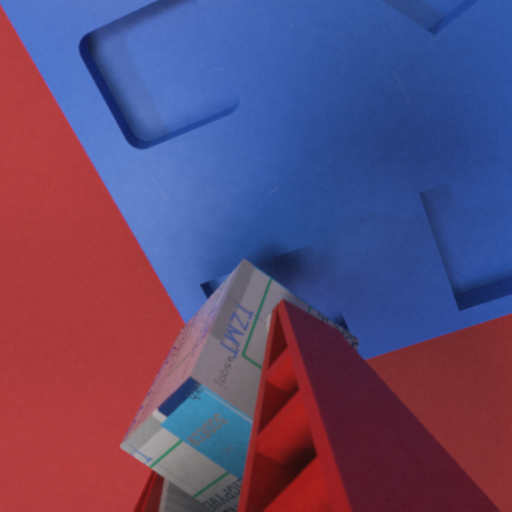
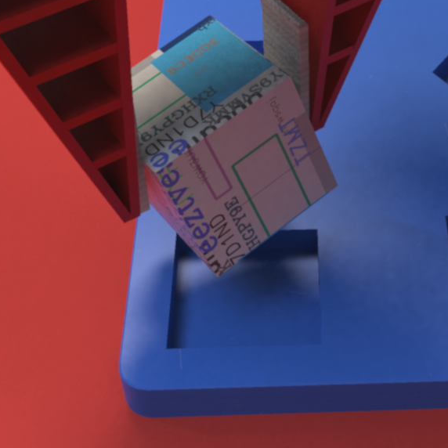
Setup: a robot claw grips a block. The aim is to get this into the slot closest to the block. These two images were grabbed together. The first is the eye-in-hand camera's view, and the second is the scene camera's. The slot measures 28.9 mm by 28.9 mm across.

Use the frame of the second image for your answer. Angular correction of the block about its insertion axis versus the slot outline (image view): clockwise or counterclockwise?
clockwise
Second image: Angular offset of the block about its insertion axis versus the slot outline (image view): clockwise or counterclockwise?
counterclockwise
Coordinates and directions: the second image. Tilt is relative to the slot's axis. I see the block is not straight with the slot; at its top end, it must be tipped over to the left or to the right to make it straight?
It must be tipped to the right.
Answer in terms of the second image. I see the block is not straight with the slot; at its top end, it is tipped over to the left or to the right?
It is tipped to the left.
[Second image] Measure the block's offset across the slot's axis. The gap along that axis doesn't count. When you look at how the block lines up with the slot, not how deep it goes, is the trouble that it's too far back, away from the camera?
Yes
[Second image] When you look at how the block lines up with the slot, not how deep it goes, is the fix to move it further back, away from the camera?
No
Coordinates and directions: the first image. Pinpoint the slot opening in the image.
(277, 310)
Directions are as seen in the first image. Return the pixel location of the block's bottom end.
(264, 332)
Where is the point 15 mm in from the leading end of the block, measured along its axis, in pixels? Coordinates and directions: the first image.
(244, 392)
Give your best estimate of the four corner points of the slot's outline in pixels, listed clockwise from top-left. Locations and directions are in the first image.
(199, 284), (311, 244), (351, 336), (246, 370)
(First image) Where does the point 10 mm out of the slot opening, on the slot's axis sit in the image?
(279, 338)
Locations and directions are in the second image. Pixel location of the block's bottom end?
(241, 195)
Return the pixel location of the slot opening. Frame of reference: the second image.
(245, 285)
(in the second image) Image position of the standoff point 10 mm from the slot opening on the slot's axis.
(243, 252)
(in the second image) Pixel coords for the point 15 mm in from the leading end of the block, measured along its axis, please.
(212, 141)
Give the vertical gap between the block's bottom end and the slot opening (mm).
17.1
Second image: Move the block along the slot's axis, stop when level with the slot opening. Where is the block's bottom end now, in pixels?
(245, 253)
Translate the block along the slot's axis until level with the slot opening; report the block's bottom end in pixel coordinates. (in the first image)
(263, 285)
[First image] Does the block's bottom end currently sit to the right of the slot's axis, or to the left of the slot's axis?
left
